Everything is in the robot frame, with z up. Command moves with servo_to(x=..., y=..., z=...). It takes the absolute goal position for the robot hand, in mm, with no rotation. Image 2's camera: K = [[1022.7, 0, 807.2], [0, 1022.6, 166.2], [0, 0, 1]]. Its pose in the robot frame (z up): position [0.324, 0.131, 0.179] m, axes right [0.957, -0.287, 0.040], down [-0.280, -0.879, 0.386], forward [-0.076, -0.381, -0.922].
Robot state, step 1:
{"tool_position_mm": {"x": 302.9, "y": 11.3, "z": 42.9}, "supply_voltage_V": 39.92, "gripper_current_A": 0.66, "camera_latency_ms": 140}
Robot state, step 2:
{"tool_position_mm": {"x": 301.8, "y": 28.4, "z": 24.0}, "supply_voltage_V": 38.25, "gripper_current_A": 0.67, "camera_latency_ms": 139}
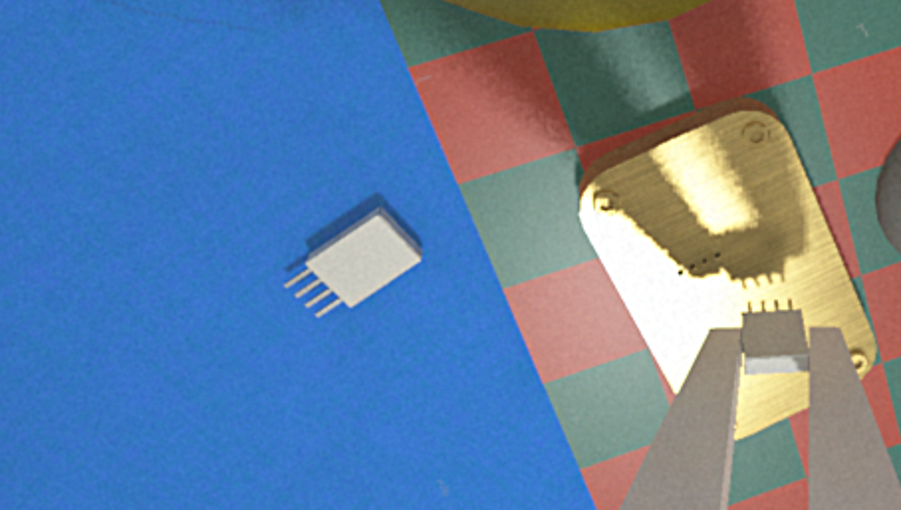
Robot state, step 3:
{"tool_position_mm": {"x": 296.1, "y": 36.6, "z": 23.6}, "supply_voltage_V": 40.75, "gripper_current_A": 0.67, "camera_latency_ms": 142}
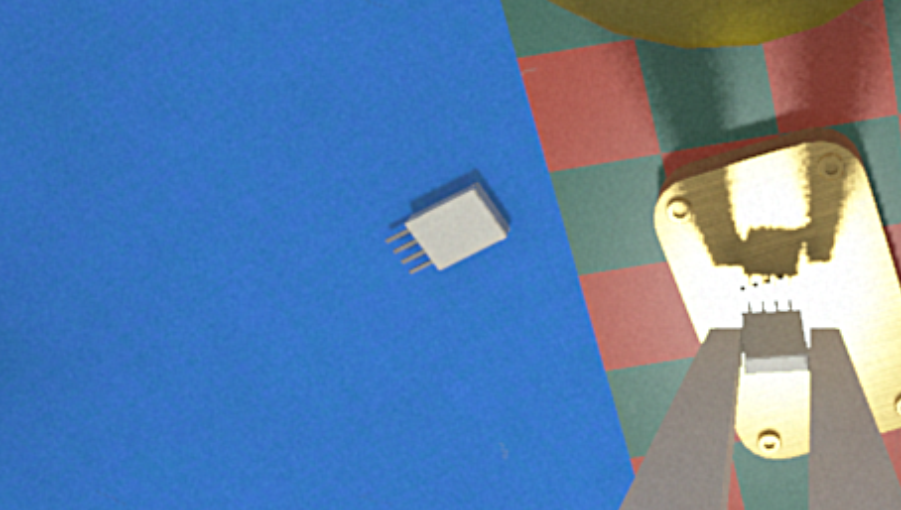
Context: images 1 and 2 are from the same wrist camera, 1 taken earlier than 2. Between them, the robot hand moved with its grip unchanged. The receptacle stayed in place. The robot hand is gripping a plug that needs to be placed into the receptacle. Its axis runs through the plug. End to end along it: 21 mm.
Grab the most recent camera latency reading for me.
142 ms

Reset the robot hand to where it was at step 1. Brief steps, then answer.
Now at {"x": 296.1, "y": 36.6, "z": 23.6}
Move by {"x": 6.8, "y": -25.3, "z": 19.3}
x: 296.1 + 6.8 = 302.9
y: 36.6 - 25.3 = 11.3
z: 23.6 + 19.3 = 42.9
Answer: servo_to(x=302.9, y=11.3, z=42.9)

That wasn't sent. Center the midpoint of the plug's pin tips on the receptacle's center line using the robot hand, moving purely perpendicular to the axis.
servo_to(x=295.4, y=39.2, z=23.6)
